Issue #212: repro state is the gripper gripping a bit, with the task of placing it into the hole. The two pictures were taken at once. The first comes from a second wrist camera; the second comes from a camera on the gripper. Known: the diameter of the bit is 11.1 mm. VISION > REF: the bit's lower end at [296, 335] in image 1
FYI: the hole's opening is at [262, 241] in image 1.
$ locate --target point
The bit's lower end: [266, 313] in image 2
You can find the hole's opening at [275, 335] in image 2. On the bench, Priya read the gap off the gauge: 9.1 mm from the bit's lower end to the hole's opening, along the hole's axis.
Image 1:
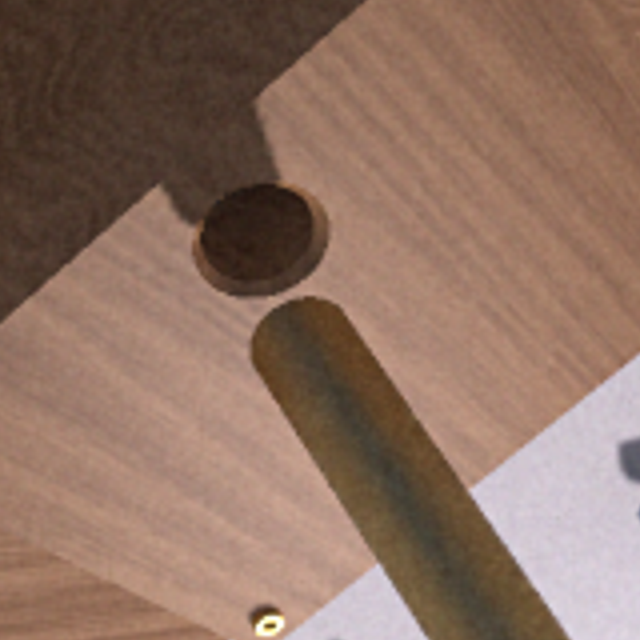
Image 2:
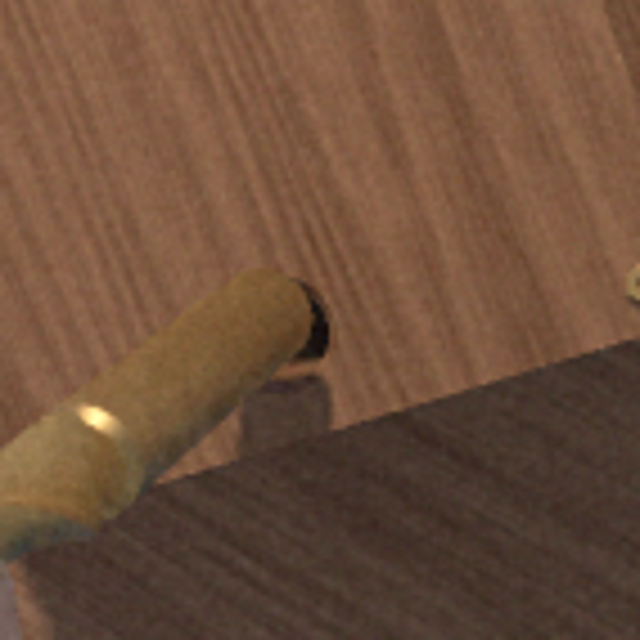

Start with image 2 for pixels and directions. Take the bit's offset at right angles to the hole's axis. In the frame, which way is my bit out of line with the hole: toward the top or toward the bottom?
top

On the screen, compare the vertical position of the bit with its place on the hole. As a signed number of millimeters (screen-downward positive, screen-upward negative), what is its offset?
-4.8 mm

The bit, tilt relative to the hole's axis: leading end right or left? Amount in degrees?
3° right

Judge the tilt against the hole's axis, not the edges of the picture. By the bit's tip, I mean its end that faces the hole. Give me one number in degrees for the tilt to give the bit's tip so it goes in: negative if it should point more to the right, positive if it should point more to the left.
+3°

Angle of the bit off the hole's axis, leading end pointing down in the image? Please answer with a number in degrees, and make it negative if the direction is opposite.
-3

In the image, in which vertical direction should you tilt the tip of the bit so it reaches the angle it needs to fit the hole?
Down
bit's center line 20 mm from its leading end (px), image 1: [377, 457]
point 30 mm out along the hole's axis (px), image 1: [372, 439]
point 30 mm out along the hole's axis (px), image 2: [203, 399]
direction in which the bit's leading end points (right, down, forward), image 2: [0.50, -0.30, 0.81]
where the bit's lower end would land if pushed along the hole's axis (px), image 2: [286, 296]
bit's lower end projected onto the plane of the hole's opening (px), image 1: [265, 279]

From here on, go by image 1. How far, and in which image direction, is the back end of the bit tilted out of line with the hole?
4° to the right

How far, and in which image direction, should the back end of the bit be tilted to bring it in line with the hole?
4° to the left
